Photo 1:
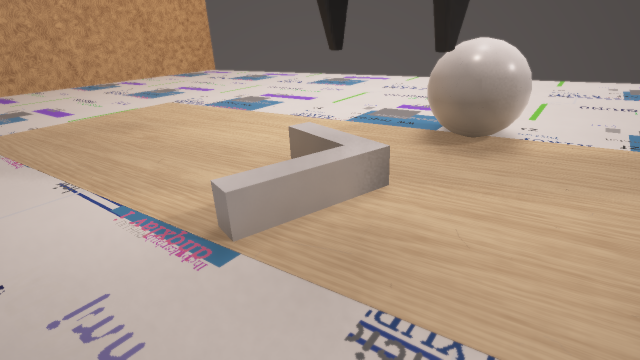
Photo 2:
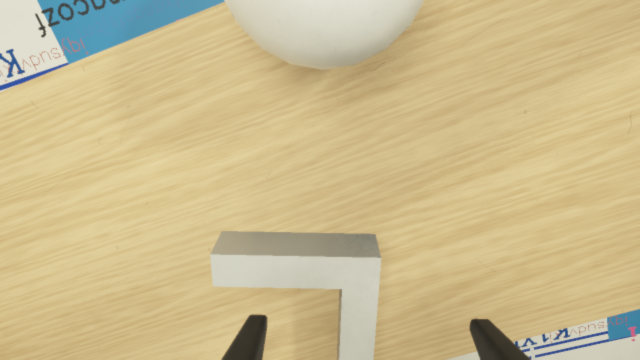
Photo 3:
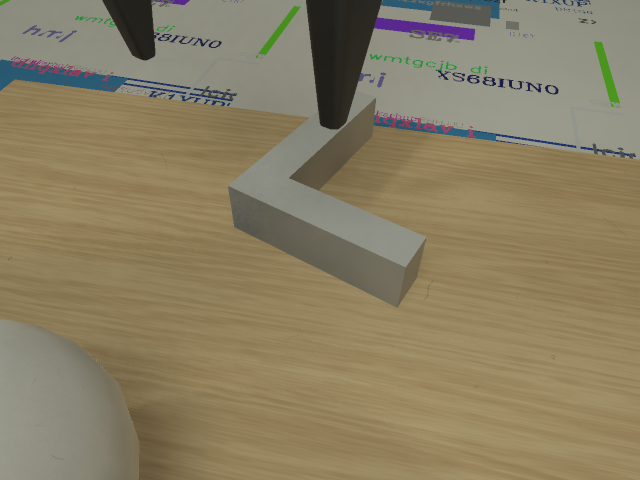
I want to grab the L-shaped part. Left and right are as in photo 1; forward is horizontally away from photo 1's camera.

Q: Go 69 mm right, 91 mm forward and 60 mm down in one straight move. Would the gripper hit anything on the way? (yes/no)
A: yes
